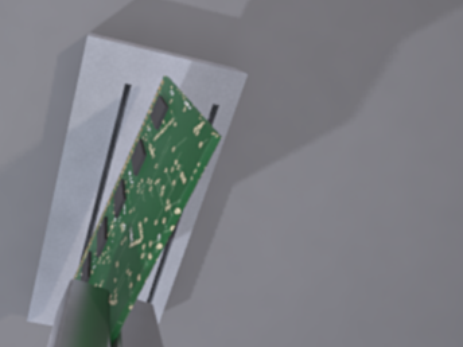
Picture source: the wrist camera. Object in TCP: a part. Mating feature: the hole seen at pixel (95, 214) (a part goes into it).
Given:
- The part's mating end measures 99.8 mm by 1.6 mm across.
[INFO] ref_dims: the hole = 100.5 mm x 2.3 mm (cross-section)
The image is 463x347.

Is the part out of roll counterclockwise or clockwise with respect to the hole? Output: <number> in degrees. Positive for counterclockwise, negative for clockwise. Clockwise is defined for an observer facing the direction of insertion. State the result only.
-8
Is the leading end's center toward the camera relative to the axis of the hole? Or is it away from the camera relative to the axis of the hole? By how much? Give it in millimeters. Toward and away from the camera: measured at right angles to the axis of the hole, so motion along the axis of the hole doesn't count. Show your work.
Leading end at (106,210), hole at (95,214)
Gap along the axis ≈ 9.2 mm
Pushed straight in, it lands at (105,197)
Its miss has a component of 16.6 px toward the camera
Scale that way ≈ 2.4 px/mm
Offset = 16.6 / 2.4 = 6.9 mm
Final answer: Toward, 6.9 mm
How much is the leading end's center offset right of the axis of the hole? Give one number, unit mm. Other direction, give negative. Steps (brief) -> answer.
Leading end at (106,210), hole at (95,214)
Gap along the axis ≈ 9.2 mm
Pushed straight in, it lands at (105,197)
Its miss has a component of 10.6 px right
Scale that way ≈ 2.7 px/mm
Offset = 10.6 / 2.7 = 3.9 mm
Final answer: 3.9
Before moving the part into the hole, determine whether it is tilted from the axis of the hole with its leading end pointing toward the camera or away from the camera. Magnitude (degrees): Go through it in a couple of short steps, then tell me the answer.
If it were straight, the part would be seen about 29° from end-on
It's seen about 29° from end-on
Its back end leans 29 - 29 = 0°
Final answer: 0 degrees
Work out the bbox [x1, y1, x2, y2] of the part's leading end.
[58, 82, 165, 312]
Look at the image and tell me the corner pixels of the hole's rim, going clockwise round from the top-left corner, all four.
(123,88), (130,90), (72,314), (66,313)
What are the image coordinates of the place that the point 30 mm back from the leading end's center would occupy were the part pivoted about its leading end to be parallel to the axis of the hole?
(106,264)
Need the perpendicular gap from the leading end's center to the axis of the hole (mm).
8.0 mm
